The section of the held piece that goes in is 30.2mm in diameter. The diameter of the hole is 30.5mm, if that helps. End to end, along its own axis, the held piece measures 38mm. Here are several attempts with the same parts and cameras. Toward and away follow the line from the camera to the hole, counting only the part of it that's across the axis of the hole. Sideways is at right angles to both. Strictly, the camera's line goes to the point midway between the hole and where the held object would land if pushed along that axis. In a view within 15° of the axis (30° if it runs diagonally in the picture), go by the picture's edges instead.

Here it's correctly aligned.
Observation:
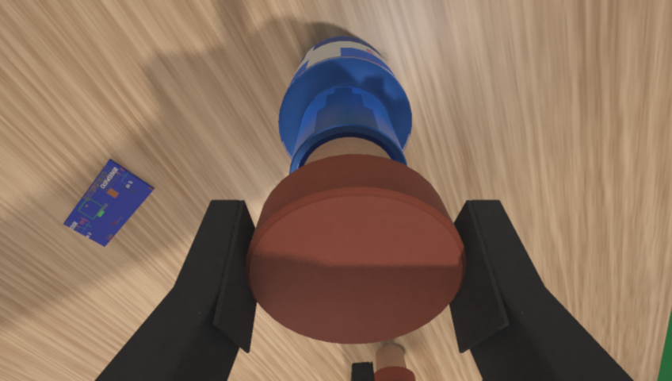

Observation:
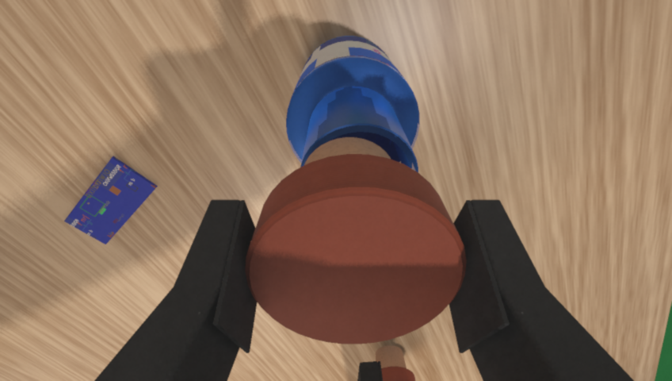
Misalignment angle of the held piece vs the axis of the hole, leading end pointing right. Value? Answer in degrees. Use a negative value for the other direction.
0
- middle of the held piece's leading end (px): [348, 181]

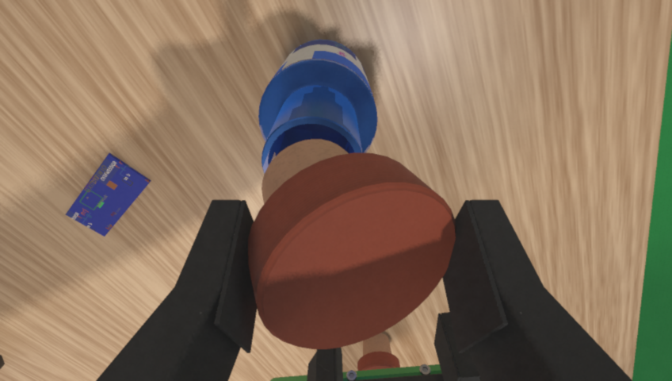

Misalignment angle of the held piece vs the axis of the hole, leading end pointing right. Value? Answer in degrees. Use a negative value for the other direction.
-21
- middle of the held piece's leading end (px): [310, 184]

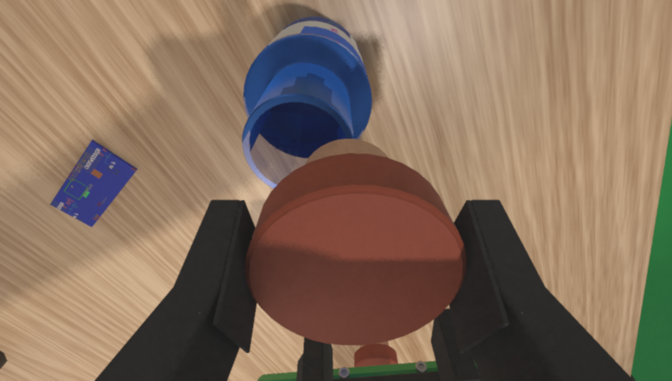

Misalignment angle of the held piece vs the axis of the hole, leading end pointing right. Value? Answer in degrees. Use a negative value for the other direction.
0
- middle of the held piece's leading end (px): [348, 182]

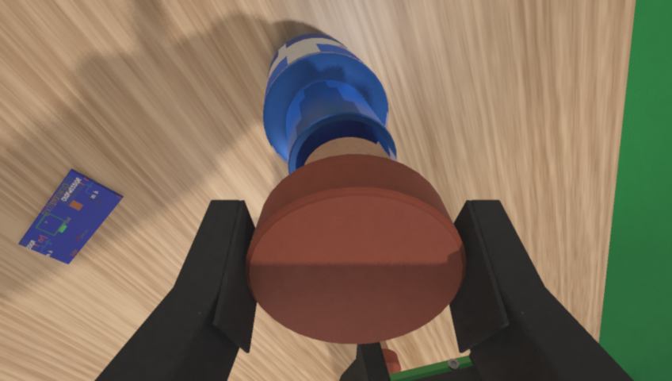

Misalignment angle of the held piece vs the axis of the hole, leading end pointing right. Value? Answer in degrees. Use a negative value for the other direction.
8
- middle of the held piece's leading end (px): [348, 181]

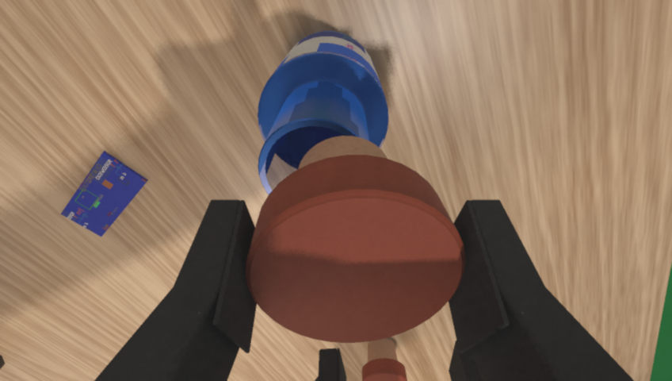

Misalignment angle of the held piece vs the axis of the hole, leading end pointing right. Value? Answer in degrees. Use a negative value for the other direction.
-3
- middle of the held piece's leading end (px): [344, 179]

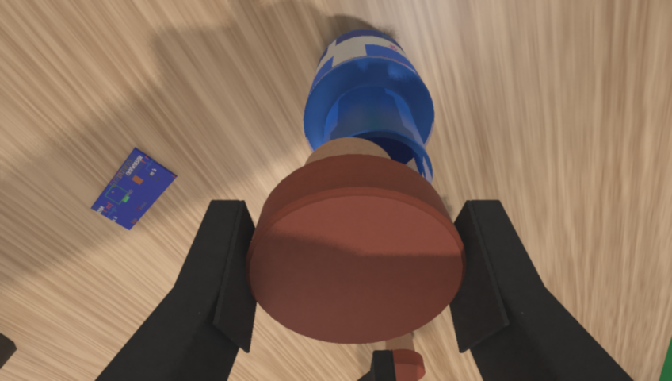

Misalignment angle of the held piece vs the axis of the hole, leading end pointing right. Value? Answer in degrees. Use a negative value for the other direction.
-2
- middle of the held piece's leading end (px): [348, 181]

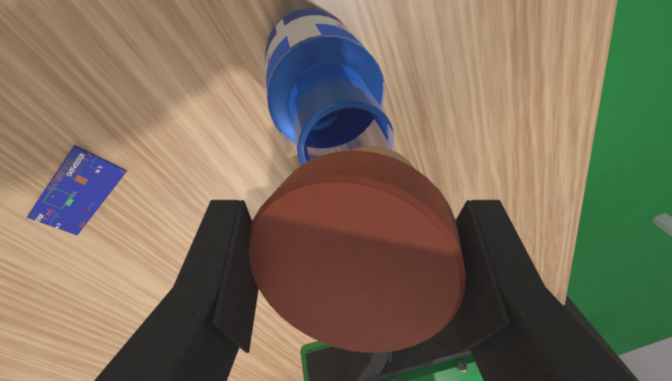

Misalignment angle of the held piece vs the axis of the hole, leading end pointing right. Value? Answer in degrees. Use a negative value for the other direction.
18
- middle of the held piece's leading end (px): [373, 191]
